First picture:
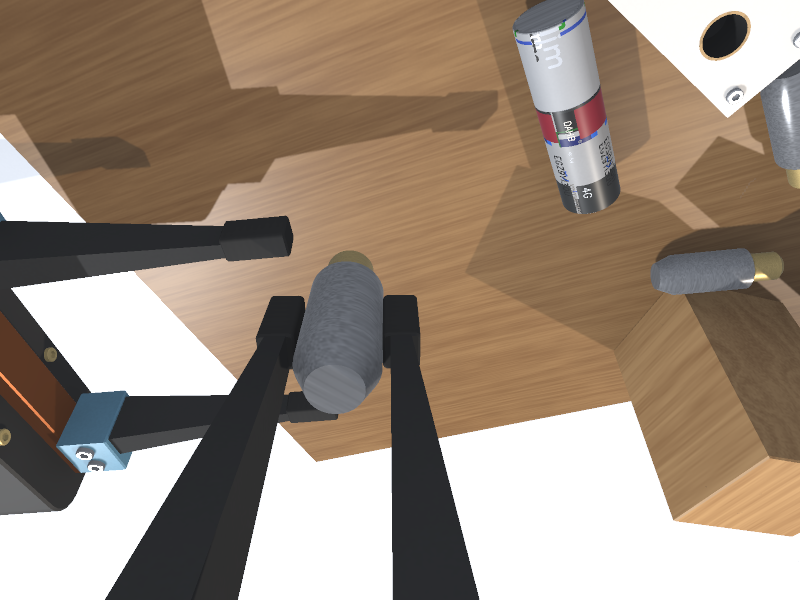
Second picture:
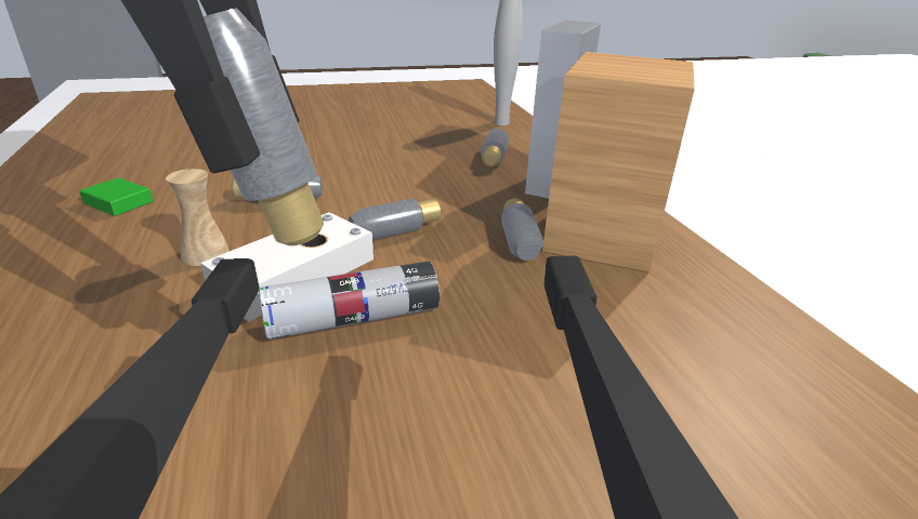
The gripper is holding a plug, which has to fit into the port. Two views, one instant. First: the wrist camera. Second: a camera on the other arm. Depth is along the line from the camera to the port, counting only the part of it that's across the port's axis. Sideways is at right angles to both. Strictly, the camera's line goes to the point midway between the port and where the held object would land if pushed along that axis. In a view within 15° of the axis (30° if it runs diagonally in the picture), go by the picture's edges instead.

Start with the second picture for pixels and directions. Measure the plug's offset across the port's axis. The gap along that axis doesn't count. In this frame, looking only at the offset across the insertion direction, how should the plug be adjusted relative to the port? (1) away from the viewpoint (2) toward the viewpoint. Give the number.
1

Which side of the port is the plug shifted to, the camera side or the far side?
The camera side, 114.3 mm.

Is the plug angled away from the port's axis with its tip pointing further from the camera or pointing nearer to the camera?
Nearer

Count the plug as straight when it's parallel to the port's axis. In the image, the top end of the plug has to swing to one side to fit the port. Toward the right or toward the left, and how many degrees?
Toward the right, 14°
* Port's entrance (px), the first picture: [724, 36]
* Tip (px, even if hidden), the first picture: [350, 268]
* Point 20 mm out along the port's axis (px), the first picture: [755, 63]
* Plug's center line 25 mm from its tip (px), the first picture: [344, 317]
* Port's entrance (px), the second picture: [313, 240]
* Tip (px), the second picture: [302, 237]
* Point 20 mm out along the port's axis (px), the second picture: [308, 201]
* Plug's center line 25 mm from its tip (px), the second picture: [260, 138]
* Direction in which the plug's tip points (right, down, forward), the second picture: [0.24, 0.85, 0.46]
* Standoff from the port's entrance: 62.2 mm
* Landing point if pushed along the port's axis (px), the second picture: [325, 420]
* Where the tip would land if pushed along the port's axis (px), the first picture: [362, 147]

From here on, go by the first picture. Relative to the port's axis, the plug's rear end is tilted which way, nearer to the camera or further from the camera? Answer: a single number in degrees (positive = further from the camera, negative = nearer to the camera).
-13
